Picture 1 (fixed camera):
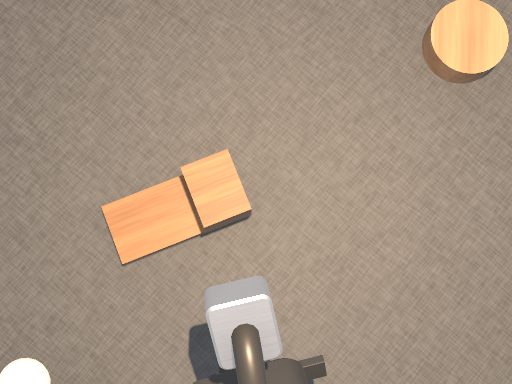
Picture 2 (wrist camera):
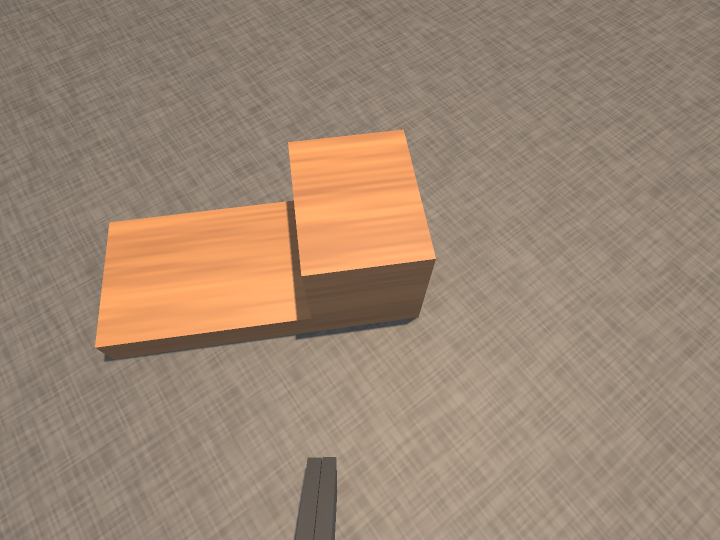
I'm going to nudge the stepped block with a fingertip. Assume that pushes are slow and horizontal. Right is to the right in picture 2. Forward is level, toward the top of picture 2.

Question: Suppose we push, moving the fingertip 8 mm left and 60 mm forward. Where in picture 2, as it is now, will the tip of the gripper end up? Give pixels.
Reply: [305, 279]

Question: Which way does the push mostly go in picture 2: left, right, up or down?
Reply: up

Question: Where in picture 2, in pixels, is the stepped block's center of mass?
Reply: [303, 249]

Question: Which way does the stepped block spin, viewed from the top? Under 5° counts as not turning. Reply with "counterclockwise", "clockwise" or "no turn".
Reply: no turn
